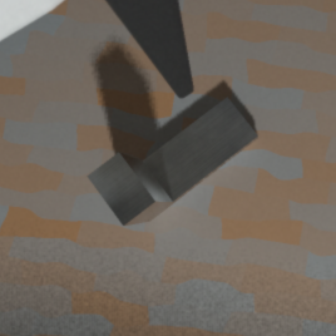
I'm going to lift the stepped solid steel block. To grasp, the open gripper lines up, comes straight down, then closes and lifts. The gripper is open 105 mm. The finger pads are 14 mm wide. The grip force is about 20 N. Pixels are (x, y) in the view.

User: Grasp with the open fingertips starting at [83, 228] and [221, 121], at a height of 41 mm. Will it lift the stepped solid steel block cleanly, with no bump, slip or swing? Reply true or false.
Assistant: true
